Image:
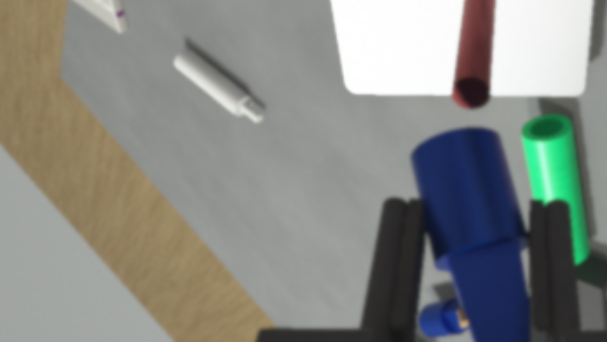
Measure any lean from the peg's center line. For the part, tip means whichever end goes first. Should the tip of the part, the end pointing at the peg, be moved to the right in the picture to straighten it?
Yes
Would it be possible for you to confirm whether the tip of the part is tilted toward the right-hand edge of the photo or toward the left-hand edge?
It is tilted toward the left-hand edge.
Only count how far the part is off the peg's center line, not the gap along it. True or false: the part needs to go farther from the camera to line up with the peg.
False
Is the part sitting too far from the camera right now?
Yes
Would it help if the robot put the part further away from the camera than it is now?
No
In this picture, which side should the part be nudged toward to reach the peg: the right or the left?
It should be nudged toward the right.
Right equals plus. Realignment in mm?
1.7 mm
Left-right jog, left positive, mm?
-1.7 mm
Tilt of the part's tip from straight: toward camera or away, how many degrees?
Toward, 25°
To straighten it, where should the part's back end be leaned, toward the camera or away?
It should be leaned toward the camera.
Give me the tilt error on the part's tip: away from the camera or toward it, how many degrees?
Toward the camera, 25°
